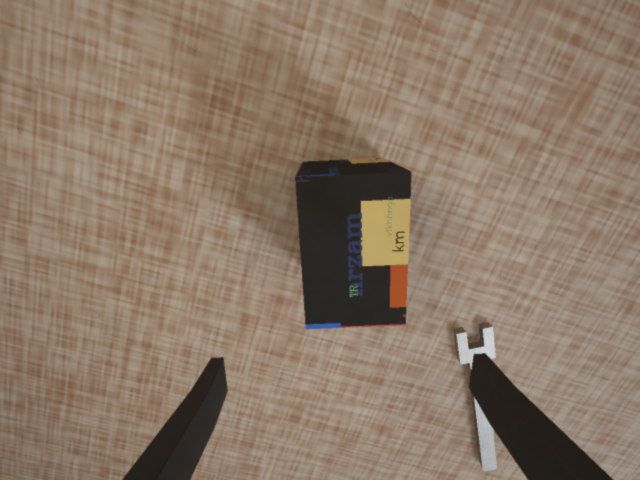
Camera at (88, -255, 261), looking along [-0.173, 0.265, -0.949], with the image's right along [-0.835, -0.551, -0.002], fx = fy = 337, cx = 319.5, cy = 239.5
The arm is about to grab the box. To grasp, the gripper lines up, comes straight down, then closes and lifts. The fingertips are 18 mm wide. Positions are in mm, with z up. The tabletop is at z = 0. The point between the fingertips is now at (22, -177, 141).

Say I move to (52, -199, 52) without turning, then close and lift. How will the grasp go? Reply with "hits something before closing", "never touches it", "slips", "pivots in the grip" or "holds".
holds

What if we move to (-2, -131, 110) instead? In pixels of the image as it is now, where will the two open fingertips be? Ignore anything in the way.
(238, 411) and (424, 409)

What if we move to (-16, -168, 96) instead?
(295, 362) and (476, 359)

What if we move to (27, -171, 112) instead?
(226, 339) and (431, 336)

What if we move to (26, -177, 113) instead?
(234, 332) and (441, 329)

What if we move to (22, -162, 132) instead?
(216, 382) and (441, 378)

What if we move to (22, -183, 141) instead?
(232, 364) and (480, 361)

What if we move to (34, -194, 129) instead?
(227, 316) and (464, 313)

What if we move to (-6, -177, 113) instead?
(286, 361) and (488, 358)
